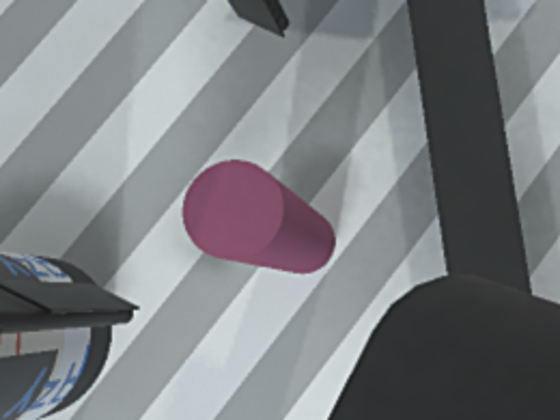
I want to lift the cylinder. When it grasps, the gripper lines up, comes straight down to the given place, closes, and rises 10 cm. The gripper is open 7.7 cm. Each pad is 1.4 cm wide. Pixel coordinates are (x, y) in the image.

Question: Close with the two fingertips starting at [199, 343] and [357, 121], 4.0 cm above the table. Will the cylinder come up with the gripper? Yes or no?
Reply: Yes
